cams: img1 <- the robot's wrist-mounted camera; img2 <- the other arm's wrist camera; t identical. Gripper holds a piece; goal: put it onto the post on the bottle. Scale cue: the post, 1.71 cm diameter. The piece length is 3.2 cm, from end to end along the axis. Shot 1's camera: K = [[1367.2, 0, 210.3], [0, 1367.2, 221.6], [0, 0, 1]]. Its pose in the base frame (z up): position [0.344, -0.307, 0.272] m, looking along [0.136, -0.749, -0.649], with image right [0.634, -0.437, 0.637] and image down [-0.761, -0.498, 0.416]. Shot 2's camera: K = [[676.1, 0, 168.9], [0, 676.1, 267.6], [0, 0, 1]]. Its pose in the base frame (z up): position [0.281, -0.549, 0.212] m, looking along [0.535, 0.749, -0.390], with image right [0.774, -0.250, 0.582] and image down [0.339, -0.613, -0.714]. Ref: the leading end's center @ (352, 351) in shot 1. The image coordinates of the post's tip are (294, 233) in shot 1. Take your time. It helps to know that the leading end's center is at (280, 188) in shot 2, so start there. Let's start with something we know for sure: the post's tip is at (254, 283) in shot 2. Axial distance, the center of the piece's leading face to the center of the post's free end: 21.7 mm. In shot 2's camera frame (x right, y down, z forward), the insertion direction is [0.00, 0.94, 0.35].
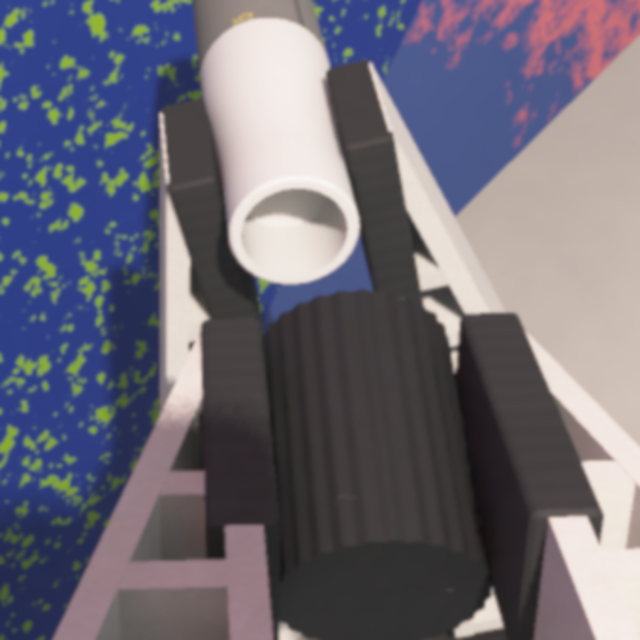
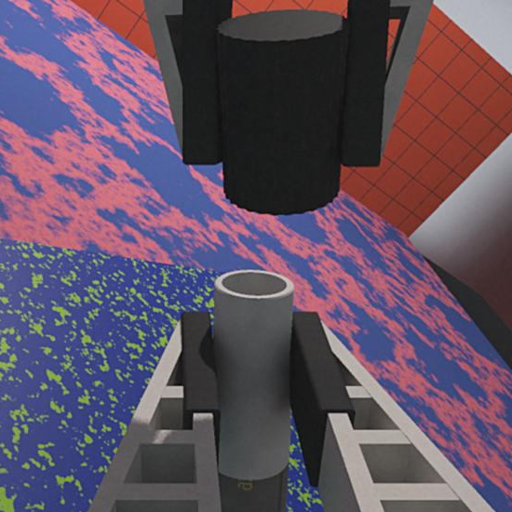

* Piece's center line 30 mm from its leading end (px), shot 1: (379, 580)
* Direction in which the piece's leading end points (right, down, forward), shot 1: [-0.02, -0.73, 0.68]
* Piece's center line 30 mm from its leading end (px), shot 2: (282, 34)
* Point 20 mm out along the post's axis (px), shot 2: (258, 192)
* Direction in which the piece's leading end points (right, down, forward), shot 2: [0.08, 0.84, 0.53]
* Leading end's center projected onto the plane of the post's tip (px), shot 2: (274, 289)
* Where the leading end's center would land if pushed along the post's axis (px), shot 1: (329, 246)

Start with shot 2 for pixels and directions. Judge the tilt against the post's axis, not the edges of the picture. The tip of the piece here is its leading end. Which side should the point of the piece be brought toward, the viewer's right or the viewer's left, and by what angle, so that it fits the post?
The viewer's left, 3°

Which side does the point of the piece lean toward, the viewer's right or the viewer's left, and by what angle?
The viewer's right, 3°

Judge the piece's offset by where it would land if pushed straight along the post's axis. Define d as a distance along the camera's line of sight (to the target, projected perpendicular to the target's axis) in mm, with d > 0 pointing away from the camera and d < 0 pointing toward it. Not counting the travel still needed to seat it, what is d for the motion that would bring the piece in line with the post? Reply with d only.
2.8

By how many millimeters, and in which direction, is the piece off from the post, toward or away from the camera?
2.8 mm toward the camera

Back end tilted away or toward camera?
toward

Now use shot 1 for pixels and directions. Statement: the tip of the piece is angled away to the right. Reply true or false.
true

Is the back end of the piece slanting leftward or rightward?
It slants leftward.
